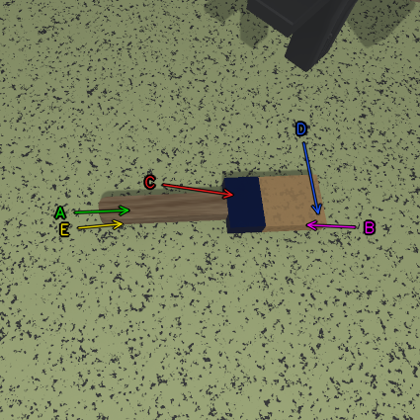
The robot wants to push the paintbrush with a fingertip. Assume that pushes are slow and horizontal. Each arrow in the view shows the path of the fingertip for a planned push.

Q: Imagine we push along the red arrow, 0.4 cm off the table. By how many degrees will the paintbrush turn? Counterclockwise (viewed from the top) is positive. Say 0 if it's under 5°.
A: 0
